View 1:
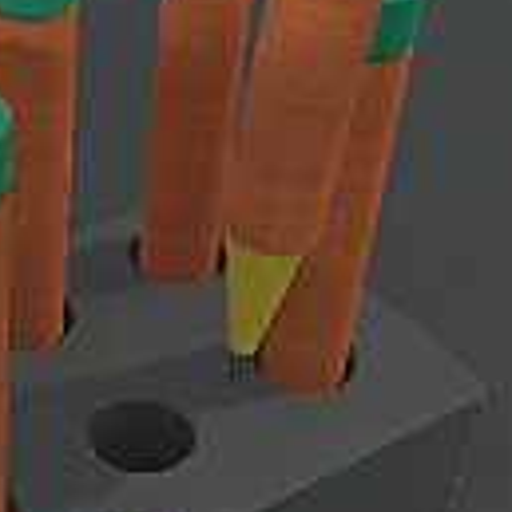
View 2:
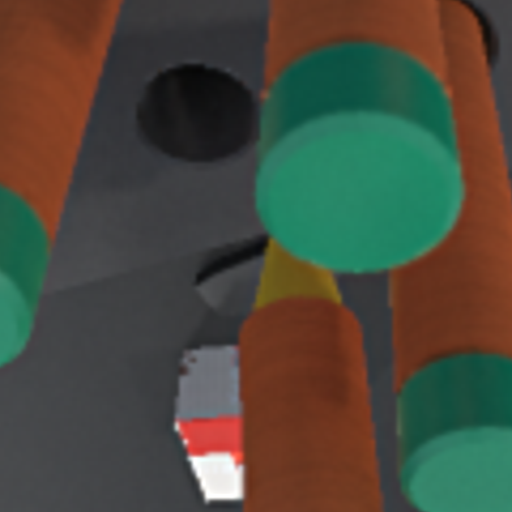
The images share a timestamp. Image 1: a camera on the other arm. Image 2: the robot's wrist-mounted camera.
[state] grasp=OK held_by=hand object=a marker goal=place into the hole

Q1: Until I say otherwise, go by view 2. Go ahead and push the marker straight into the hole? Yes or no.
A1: No. Tilt the marker's rear end 4.0 degrees to the left, pivoting on its leading end. Move the marker 15 mm to the left. Then guide it straight in.
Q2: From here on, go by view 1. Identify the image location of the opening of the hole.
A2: [140, 431]
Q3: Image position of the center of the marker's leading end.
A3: [233, 382]
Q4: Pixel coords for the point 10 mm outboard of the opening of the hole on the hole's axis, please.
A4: [145, 390]
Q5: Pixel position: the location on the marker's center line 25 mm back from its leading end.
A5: [260, 265]
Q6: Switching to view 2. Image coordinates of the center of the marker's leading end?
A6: [289, 178]
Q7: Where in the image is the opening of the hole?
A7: [196, 117]
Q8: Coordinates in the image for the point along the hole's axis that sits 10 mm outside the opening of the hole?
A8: [190, 157]
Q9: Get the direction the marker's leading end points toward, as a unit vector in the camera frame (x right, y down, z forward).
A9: [-0.07, -0.70, 0.71]
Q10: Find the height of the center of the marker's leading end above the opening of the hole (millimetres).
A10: 11 mm
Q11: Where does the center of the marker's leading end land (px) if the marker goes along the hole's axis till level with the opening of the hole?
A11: [291, 132]
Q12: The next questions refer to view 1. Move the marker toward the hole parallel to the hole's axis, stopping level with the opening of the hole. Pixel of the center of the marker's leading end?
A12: [225, 430]
